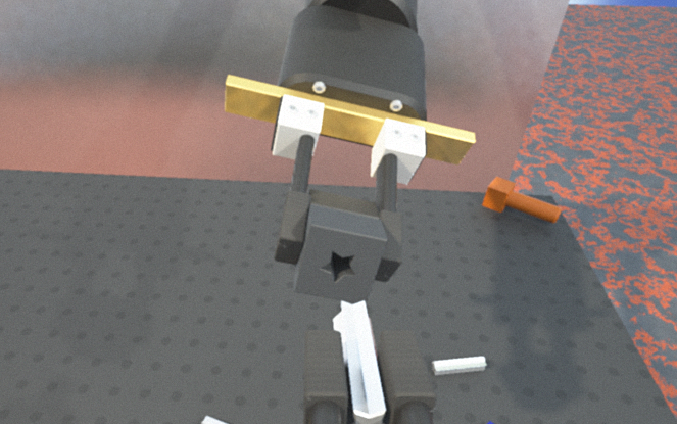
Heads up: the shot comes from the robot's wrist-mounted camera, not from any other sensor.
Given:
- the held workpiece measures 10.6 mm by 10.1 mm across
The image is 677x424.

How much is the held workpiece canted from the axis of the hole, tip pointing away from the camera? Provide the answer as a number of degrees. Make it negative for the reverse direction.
0
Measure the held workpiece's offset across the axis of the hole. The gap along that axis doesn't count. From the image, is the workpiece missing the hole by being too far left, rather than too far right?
No
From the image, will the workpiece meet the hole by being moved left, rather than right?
Yes
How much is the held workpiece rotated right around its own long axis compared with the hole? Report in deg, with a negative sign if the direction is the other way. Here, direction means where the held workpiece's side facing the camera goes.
-12
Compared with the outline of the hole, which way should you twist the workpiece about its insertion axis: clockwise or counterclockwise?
Twist it clockwise.
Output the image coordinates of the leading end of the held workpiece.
[351, 313]
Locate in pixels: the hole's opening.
[339, 267]
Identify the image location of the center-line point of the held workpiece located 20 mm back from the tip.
[358, 360]
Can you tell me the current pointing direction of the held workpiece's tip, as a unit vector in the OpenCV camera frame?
[-0.01, -0.45, 0.89]
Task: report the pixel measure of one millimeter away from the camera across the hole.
2.5
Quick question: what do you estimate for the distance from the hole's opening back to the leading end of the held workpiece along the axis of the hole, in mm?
27.7 mm
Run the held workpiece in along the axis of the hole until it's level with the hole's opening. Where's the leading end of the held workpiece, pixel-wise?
[344, 265]
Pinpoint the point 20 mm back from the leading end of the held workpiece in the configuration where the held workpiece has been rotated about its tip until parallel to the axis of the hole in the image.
[358, 360]
